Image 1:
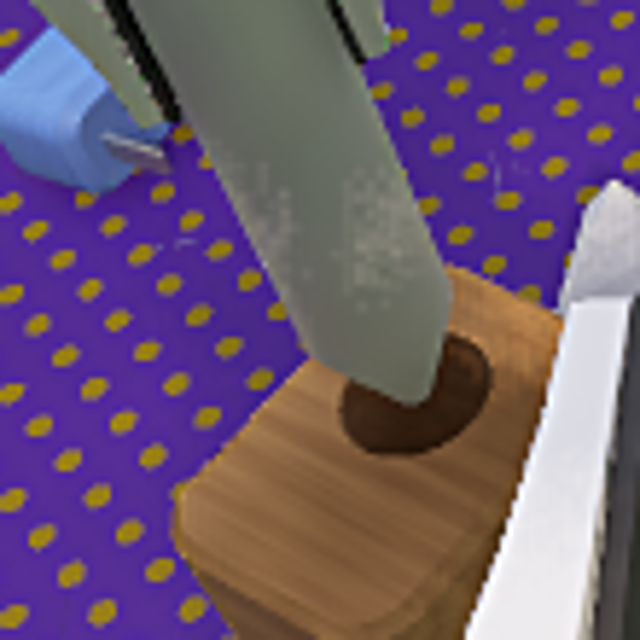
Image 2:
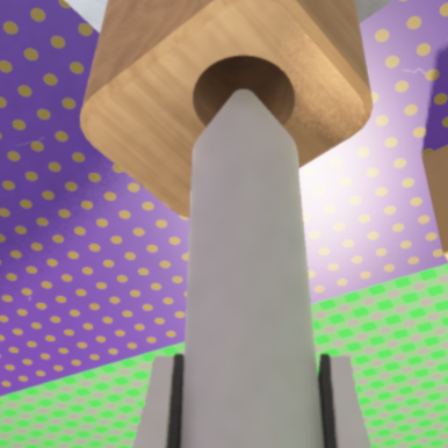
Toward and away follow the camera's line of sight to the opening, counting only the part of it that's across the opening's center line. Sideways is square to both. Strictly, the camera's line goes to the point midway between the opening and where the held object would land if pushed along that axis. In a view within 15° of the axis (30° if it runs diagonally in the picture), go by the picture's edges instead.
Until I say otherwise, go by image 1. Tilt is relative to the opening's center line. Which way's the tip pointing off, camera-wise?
Away from the camera.
